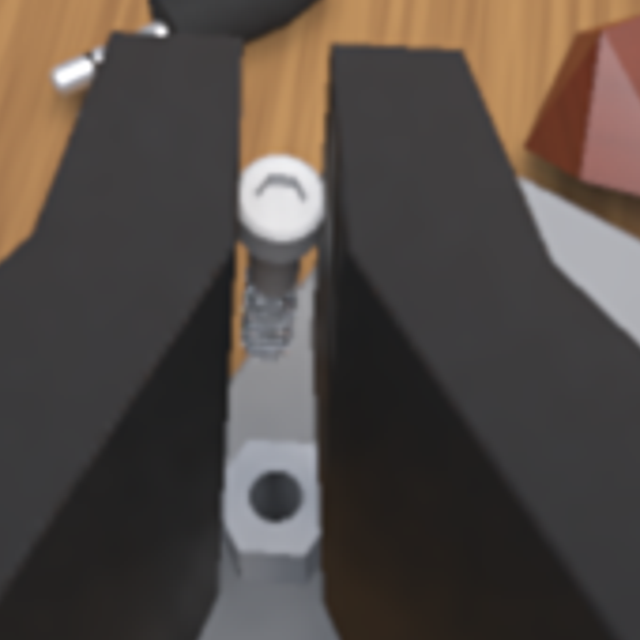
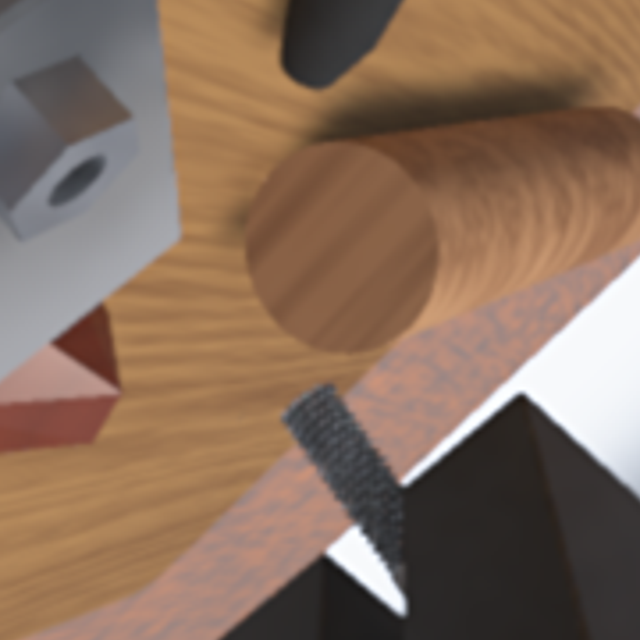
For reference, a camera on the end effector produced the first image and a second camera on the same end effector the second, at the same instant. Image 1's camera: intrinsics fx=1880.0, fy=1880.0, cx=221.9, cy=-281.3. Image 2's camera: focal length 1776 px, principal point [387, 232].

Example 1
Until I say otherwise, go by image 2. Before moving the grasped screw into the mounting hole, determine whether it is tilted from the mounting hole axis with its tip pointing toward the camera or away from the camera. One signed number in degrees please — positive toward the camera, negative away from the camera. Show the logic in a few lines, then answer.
If it were straight, the grasped screw would be seen about 80° from end-on
It's seen about 76° from end-on
Its rear end leans 80 - 76 = 4° toward the camera, so its tip points away from the camera
So: -4
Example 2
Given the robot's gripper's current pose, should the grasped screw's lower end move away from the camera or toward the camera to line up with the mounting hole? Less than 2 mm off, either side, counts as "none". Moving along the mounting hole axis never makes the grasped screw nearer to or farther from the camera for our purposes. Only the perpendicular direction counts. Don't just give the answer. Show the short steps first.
Image 2: tip at [306, 400], mounting hole at [77, 181]
Image 1: tip at [266, 338], mounting hole at [275, 496]
Let g be the gap along the axis, d the offset away from image 2's camera, and s the offset to the right in image 2
s ≈ 1.5 mm
In image 2 it looks 18.7 mm out along the axis: 0.94 g + 0.34 d = 18.7
In image 1 it looks 11.2 mm out along the axis: 0.43 g + 0.8 d + 0.42 s = 11.2
Solving: g = 18.8 mm, d = 3.1 mm
So: toward
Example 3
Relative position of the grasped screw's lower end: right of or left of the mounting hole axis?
right
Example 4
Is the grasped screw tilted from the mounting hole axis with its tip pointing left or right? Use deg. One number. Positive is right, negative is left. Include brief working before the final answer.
Tip at [306, 400]
10 mm back along its center line: [401, 537]
If it were straight, that would be at [418, 525]
The difference has a component of 20.6 px left
At about 17.17 px/mm, that's 20.6 / 17.17 = 1.2 mm
Its rear end leans asin(1.2 / 10) = 7° that way, so its tip points right
So: 7
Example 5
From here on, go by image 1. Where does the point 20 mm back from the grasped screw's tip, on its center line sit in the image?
[278, 218]
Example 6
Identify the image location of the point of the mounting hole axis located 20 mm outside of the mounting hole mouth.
[266, 372]
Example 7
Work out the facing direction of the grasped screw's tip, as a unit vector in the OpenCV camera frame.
[-0.02, 0.66, 0.75]
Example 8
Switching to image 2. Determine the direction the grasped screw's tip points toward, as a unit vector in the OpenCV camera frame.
[-0.57, -0.77, 0.29]
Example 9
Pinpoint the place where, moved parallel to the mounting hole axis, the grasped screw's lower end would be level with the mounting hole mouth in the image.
[107, 178]
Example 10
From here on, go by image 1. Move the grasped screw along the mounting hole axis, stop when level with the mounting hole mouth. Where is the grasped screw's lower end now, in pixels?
[274, 455]
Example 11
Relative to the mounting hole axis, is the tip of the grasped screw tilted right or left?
left
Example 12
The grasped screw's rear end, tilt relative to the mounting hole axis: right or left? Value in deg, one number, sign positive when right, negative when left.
4
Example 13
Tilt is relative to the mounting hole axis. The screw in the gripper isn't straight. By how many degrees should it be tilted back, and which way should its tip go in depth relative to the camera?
7°, tip toward the camera
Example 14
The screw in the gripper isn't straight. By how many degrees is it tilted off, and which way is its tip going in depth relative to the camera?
7°, tip away from the camera
